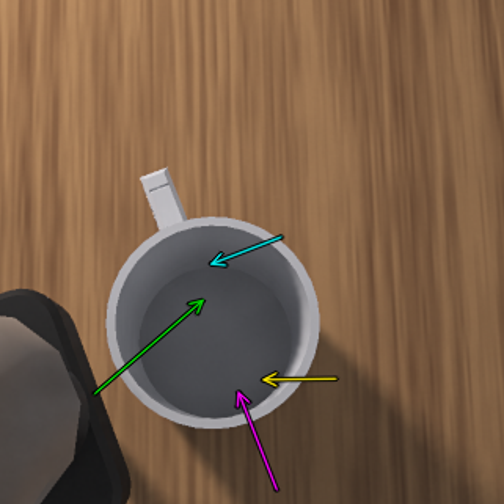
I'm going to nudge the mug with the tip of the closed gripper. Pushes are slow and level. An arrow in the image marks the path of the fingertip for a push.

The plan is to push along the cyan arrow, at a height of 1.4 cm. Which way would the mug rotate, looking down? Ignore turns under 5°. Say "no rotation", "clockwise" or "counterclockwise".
counterclockwise
